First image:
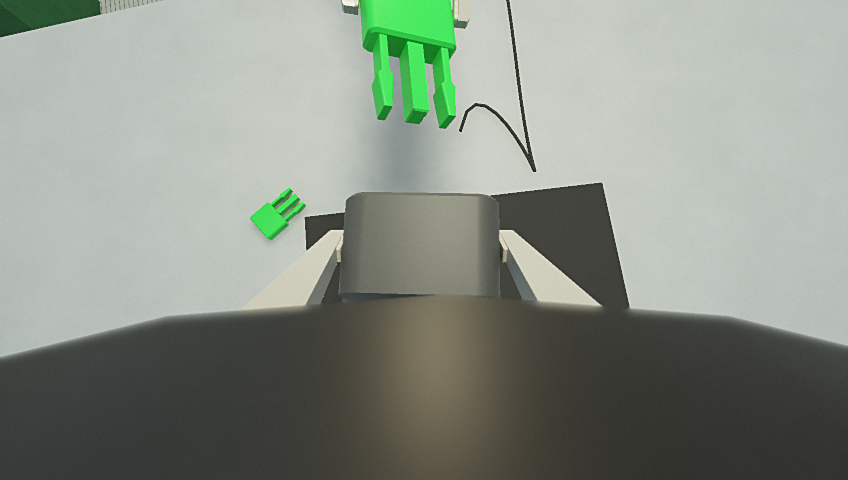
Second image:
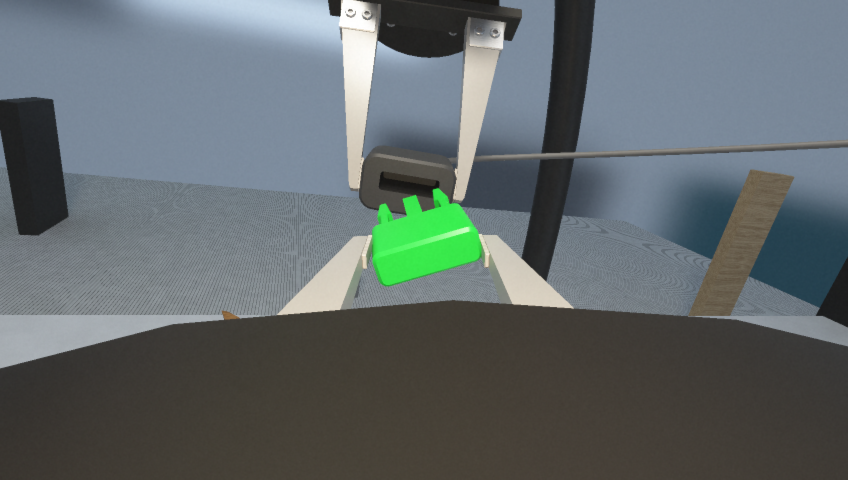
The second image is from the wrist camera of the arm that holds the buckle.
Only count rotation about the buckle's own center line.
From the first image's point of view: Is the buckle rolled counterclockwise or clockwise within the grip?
clockwise
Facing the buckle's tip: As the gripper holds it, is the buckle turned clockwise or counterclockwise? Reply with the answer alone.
clockwise
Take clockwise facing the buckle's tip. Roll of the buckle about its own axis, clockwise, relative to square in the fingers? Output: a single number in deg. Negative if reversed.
+14
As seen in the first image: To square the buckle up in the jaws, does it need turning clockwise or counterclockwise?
counterclockwise
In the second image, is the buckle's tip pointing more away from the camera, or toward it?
away
